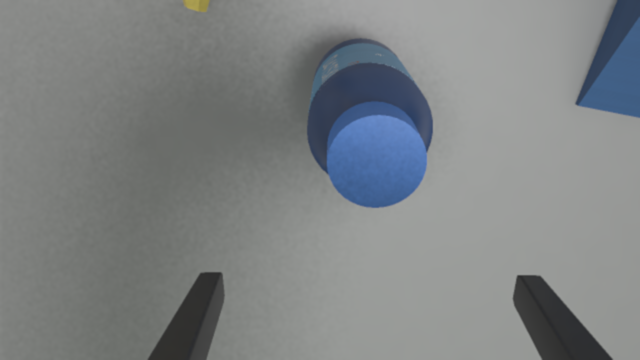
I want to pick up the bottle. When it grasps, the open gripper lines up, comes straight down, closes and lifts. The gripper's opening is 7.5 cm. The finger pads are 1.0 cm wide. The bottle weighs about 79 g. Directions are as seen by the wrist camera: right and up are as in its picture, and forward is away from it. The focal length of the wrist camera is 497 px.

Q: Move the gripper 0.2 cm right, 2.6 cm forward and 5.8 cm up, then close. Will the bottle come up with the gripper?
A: No.

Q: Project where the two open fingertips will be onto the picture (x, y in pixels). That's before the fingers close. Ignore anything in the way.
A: [246, 83] and [487, 83]

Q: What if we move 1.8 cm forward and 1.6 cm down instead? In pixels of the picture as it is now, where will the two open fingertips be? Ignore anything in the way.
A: [235, 326] and [491, 329]

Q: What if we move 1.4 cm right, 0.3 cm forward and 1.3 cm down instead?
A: [280, 332] and [564, 336]

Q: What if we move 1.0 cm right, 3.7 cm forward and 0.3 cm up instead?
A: [276, 252] and [501, 254]

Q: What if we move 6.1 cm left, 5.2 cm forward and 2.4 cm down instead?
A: [82, 321] and [288, 324]
